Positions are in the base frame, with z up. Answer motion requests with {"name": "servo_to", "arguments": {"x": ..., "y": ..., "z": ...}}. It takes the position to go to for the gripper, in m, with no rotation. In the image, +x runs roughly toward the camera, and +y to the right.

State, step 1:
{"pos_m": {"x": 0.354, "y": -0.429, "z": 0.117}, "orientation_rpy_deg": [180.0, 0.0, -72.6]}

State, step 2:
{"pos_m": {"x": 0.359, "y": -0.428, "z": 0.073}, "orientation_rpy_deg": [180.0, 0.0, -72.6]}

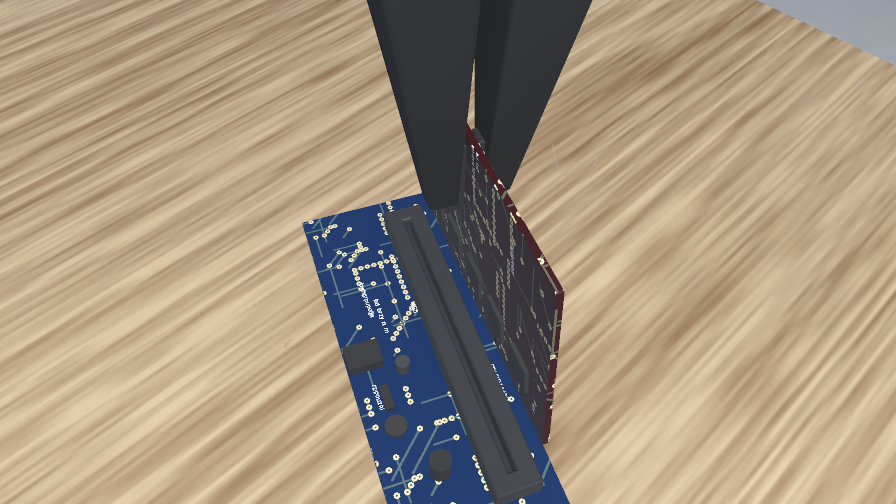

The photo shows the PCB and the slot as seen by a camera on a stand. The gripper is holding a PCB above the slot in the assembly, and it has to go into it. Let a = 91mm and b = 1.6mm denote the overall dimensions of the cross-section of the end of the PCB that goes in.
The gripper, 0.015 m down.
{"name": "servo_to", "arguments": {"x": 0.359, "y": -0.428, "z": 0.058}}
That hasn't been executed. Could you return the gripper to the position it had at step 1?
{"name": "servo_to", "arguments": {"x": 0.354, "y": -0.429, "z": 0.117}}
